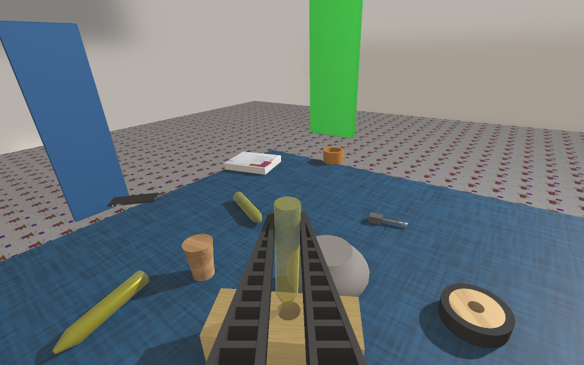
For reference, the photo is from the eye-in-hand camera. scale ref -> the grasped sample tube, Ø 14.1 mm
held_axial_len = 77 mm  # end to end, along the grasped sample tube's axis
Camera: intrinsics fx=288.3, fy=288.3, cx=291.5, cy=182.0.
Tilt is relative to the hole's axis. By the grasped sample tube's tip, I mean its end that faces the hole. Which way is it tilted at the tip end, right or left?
left
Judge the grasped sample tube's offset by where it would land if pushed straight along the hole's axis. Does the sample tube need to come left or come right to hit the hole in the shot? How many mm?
Right, 1.1 mm
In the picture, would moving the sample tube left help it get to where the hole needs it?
No
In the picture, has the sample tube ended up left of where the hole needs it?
Yes
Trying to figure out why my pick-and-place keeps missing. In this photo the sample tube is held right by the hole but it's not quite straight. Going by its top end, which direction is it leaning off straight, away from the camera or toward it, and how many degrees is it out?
Toward the camera, 3°
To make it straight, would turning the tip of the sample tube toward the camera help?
Yes
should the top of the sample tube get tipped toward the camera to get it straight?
no
